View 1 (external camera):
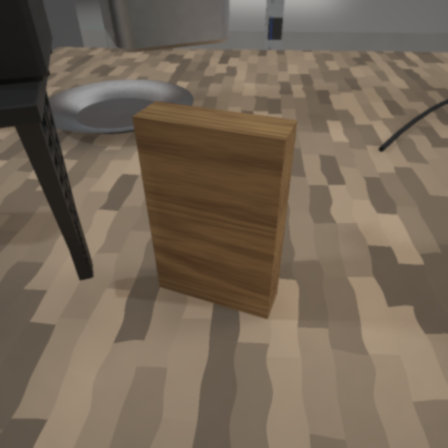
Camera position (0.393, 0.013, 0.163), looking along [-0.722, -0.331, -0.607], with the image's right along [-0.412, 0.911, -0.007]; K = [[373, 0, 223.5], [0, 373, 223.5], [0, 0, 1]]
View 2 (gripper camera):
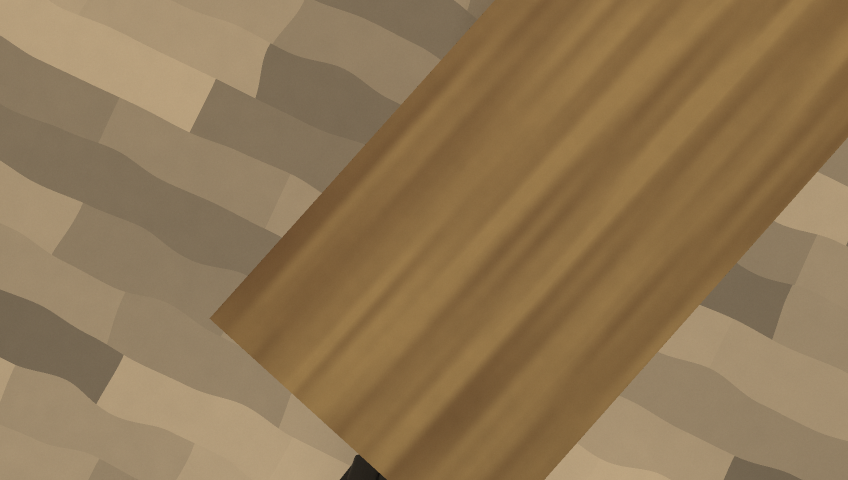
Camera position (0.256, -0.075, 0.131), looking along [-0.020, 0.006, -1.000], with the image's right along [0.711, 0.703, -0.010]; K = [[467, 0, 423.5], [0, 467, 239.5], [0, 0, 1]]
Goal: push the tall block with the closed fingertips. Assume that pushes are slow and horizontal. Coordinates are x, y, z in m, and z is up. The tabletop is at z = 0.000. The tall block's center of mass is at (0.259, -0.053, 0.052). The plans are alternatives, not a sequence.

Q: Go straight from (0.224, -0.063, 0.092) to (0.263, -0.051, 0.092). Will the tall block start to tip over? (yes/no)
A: yes

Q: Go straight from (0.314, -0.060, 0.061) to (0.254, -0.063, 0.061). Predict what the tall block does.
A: It starts to tip over.
